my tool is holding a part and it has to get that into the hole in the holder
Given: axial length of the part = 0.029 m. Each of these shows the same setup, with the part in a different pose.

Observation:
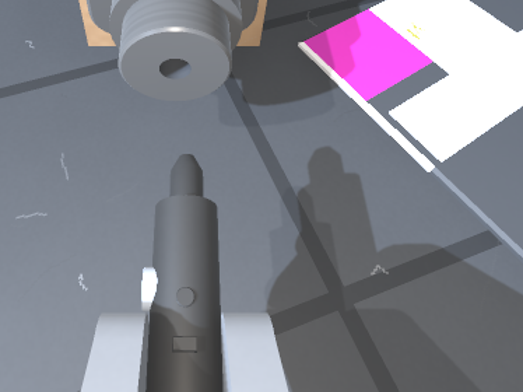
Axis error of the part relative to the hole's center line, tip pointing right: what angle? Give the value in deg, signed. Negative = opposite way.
1
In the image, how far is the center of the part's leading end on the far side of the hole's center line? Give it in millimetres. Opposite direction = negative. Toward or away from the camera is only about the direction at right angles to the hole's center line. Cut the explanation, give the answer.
0.7
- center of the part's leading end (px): (186, 157)
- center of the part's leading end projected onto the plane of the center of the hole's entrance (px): (186, 72)

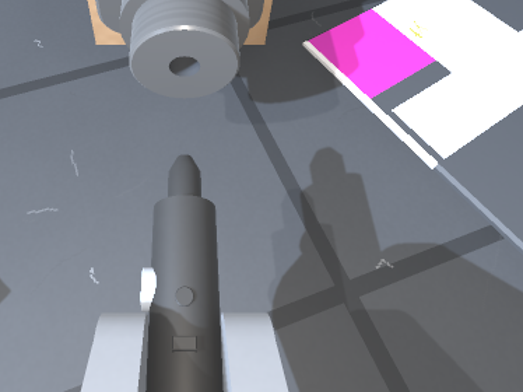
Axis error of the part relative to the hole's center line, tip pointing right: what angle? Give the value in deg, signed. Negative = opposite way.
0
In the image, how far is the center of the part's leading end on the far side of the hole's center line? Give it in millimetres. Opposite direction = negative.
0.0
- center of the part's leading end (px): (184, 158)
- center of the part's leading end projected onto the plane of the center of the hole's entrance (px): (184, 66)

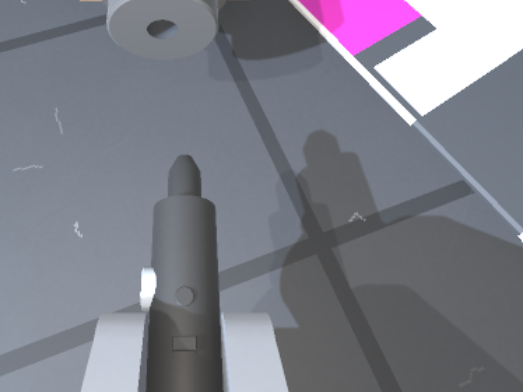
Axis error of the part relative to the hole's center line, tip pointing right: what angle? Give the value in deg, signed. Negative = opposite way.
0
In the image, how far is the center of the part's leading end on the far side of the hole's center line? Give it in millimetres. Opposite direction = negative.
1.6
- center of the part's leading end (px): (184, 158)
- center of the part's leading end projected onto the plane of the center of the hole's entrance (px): (184, 36)

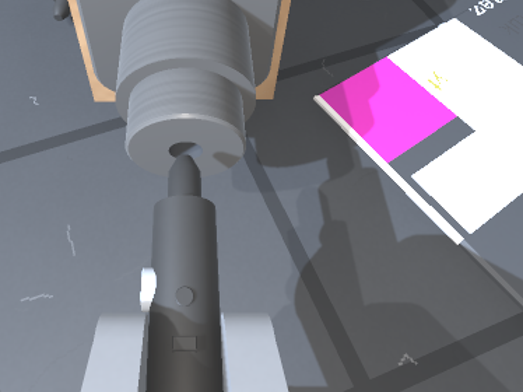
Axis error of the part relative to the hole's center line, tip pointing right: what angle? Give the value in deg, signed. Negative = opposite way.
0
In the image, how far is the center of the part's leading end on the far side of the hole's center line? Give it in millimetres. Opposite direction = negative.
-2.9
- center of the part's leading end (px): (184, 158)
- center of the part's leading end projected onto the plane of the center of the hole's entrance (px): (184, 139)
